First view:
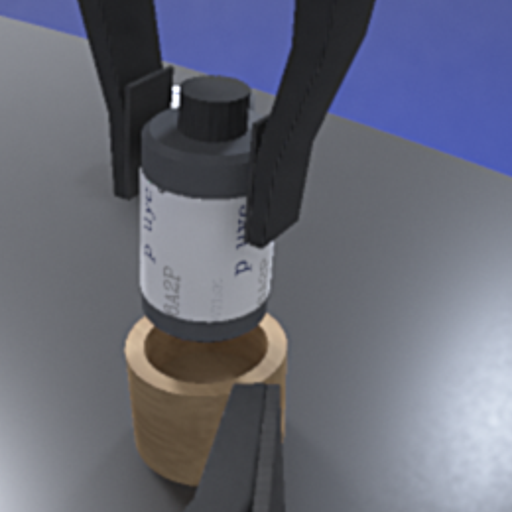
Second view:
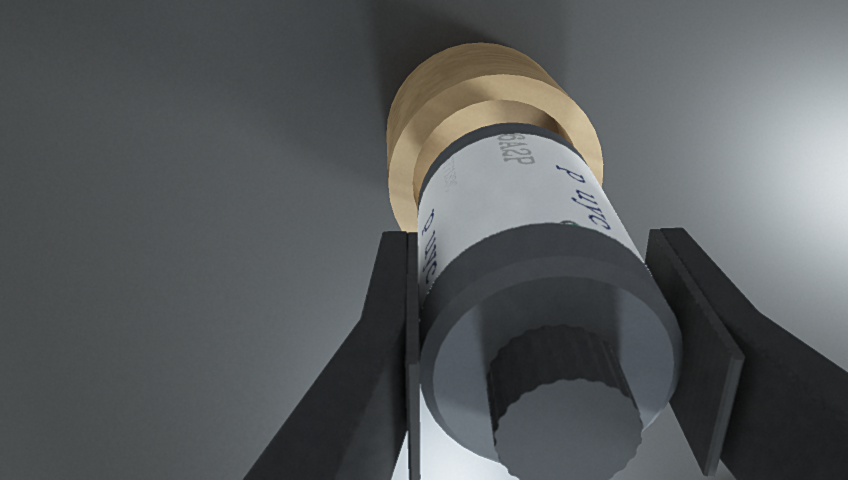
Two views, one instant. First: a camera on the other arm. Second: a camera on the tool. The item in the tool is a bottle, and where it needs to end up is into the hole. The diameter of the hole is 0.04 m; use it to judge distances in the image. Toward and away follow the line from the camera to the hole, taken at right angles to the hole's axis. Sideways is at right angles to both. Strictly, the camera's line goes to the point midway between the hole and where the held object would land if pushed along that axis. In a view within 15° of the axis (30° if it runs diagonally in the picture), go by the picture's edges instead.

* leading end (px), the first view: (204, 308)
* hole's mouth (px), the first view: (205, 343)
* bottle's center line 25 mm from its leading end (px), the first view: (207, 239)
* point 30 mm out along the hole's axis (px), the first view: (203, 264)
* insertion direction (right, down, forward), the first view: [-0.05, 0.76, 0.64]
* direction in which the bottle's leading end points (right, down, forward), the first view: [-0.11, 0.76, 0.64]
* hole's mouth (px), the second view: (496, 182)
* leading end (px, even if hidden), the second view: (505, 204)
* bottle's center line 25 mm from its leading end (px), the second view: (520, 259)
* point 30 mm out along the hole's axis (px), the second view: (518, 236)
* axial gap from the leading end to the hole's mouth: 14 mm
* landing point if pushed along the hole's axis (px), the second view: (496, 181)
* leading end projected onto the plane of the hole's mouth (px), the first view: (205, 344)
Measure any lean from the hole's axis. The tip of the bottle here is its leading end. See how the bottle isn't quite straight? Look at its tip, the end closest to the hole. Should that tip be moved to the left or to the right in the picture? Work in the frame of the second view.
Left
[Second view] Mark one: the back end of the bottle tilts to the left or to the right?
left
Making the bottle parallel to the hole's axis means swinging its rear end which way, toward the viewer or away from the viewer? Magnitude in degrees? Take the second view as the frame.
1° toward
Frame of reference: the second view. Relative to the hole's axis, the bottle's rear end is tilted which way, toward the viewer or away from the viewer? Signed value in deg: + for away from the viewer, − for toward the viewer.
1
